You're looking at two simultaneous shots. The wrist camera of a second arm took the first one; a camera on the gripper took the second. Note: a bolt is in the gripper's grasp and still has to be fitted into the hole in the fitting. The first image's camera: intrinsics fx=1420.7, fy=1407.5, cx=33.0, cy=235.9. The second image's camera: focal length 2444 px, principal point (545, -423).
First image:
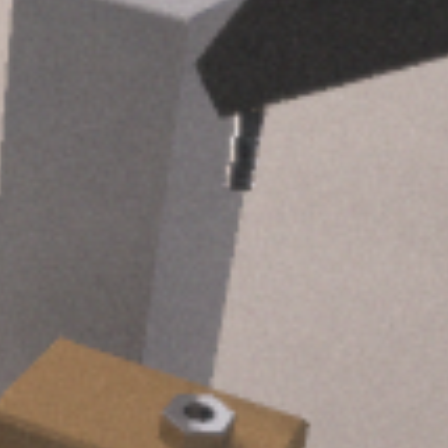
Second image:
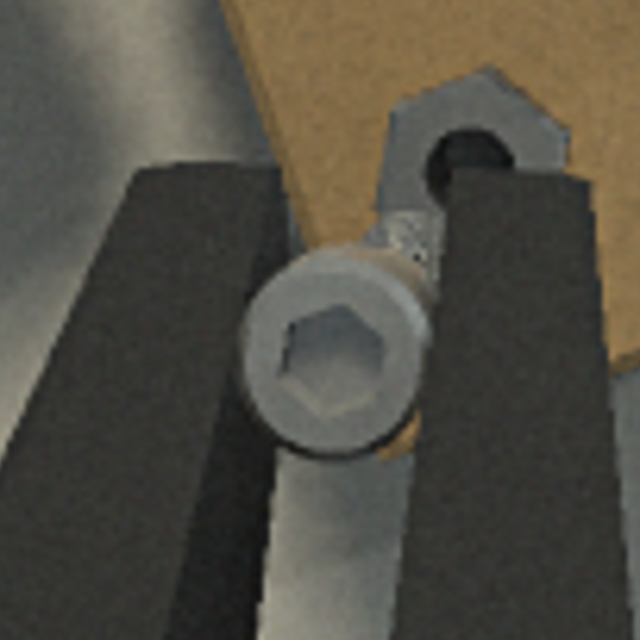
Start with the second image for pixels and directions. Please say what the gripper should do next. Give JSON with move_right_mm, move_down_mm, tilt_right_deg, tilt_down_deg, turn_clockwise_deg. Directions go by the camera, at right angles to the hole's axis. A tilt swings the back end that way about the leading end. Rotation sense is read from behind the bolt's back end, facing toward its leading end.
{"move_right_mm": -0.5, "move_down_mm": 0.2, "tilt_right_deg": 0, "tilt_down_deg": 0, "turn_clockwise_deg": 0}
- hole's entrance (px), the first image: (199, 412)
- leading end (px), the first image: (238, 186)
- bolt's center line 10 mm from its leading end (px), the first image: (249, 122)
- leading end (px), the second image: (409, 257)
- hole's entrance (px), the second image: (470, 173)
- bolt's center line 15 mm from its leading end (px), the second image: (368, 313)
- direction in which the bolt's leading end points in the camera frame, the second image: [0.04, 0.15, 0.99]
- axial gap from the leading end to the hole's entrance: 39 mm
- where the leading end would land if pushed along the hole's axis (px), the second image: (479, 169)
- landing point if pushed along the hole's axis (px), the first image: (200, 410)
